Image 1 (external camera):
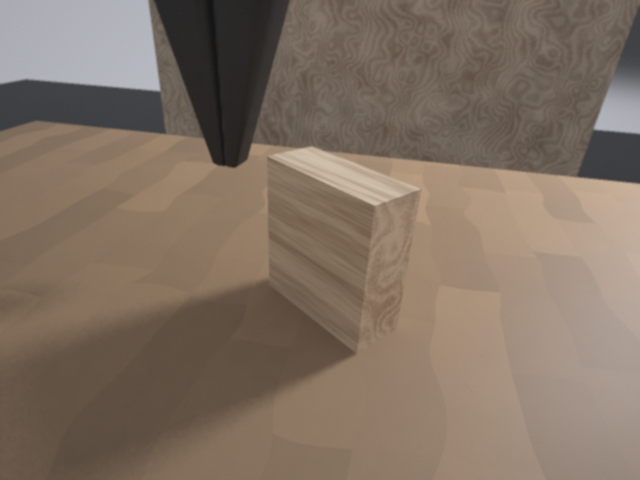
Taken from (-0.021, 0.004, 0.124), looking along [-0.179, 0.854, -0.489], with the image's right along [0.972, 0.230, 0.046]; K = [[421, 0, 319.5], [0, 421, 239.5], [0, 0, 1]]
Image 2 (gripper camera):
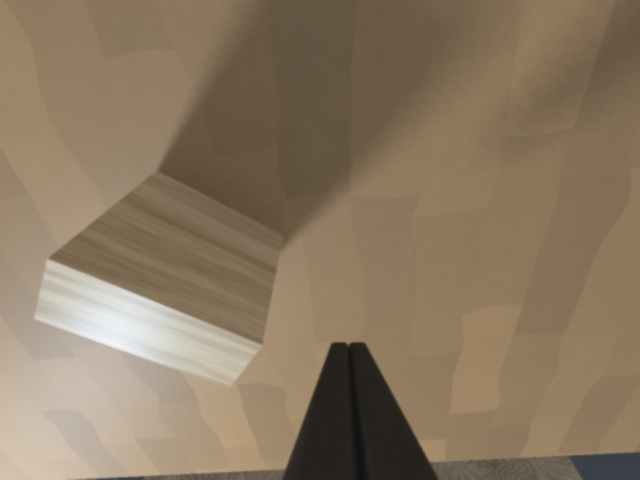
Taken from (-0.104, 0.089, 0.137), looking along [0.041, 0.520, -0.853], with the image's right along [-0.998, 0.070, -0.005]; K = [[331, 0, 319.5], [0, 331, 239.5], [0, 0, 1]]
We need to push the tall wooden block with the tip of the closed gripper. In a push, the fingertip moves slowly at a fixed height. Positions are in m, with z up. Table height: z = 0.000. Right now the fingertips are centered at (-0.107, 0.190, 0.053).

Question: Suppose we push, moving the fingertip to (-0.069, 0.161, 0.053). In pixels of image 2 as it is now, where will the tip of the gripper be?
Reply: (232, 299)

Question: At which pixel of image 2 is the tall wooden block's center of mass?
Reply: (189, 267)

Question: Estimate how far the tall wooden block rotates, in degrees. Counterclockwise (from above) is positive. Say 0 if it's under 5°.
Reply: 17
